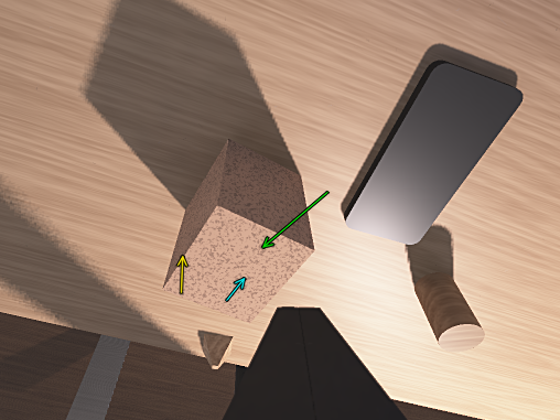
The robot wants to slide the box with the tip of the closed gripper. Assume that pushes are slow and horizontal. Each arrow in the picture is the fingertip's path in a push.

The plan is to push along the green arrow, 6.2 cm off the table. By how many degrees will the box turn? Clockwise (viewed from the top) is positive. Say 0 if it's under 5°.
14
